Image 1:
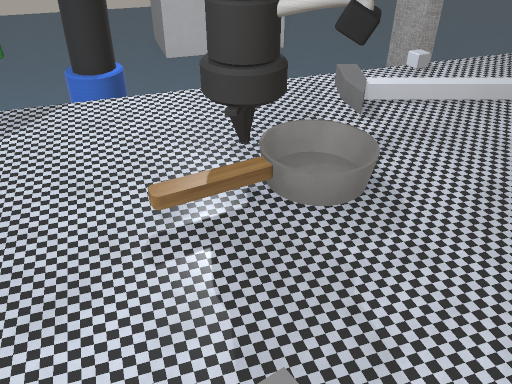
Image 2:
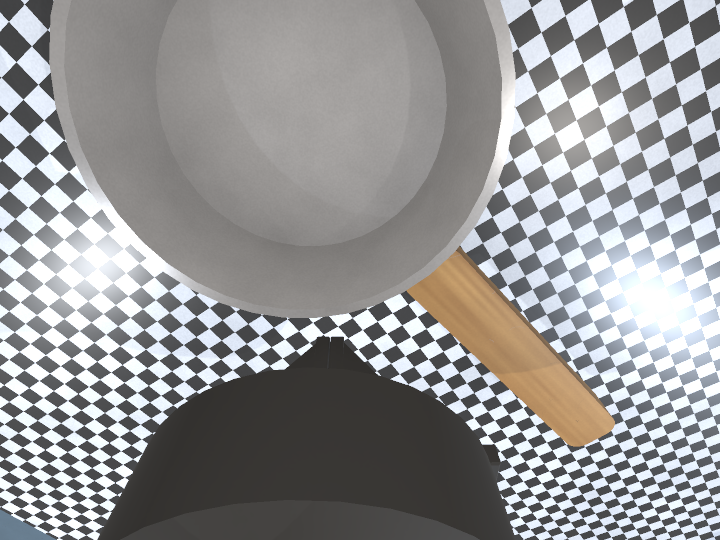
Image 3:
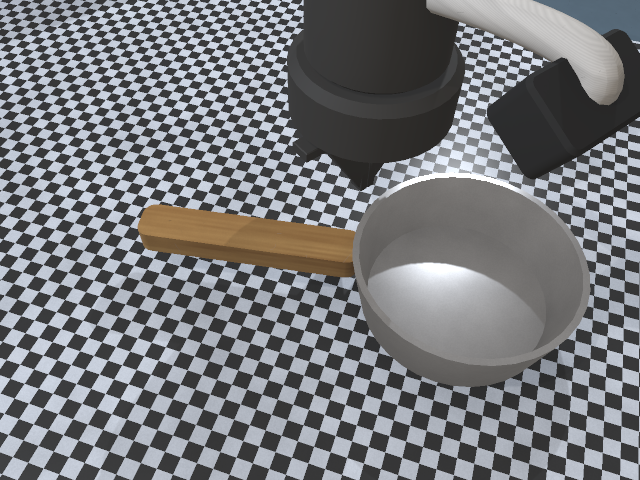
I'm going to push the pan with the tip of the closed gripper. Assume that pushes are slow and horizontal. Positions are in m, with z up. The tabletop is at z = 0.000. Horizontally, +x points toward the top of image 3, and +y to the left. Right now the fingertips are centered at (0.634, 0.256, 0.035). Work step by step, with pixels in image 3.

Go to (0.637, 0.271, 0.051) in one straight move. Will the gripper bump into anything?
Path of the gripper's tip: (362, 183) to (338, 160)
Height above the table: 0.035 m to 0.051 m
Nothing is in the way.
Answer: No.
